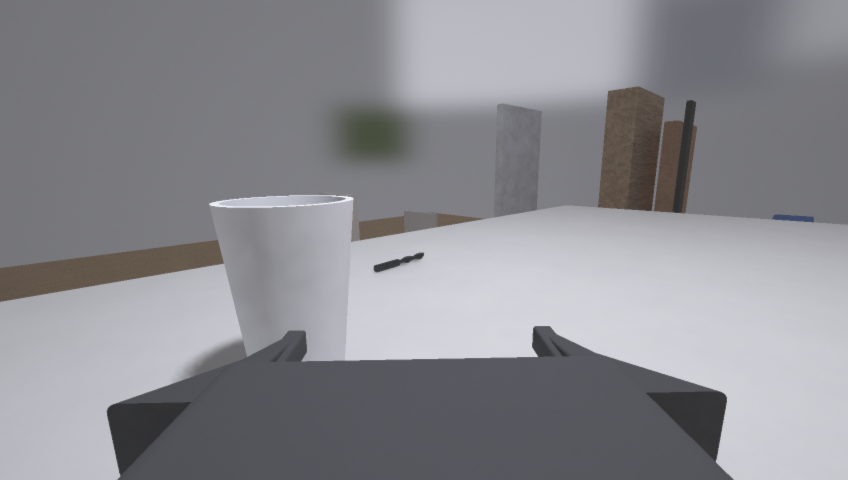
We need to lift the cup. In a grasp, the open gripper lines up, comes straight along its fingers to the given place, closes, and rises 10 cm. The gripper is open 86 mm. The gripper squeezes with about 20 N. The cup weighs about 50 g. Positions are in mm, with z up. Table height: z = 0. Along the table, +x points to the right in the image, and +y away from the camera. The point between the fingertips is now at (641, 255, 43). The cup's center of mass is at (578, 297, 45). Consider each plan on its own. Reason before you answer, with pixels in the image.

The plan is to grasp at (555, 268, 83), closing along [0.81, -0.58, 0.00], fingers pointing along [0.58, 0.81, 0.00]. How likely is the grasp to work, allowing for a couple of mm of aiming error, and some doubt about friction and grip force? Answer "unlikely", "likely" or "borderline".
Open fingertips: (161, 223) and (263, 244)
Their height above the table: 83 mm
Way in: clear.
Between the pads: nothing. They close 6 mm short of it.
Answer: unlikely

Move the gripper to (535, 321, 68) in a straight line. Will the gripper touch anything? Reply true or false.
Path of the gripper's tip: (420, 339) to (227, 242)
Height above the table: 43 mm to 68 mm
After 34 mm, a finger hits the cup at (250, 299).
Answer: true

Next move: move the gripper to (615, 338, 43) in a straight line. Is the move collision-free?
Path of the gripper's tip: (420, 339) to (378, 275)
Height above the table: 43 mm to 43 mm
After 19 mm, a finger hits the cup at (291, 312).
Answer: No

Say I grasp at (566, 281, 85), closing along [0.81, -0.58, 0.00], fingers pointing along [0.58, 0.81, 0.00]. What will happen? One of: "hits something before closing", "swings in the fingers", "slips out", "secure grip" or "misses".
Open fingertips: (199, 214) and (306, 230)
Their height above the table: 85 mm
Way in: clear.
The fingers overlap it by 10 mm from their tips.
They meet a corner or a slope.
That's too steep for friction to hold.
Answer: slips out

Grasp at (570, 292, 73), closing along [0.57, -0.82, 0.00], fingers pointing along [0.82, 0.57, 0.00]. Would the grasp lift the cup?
Open fingertips: (251, 230) and (293, 261)
Their height above the table: 73 mm
Way in: clear.
The fingers overlap it by 20 mm from their tips.
Width at the pads: 54 mm
Once gripped, the pads press on it about 20° from head-on.
Weight: about 50 g
Center of mass: (294, 296)
The pads can hold that.
Answer: Yes
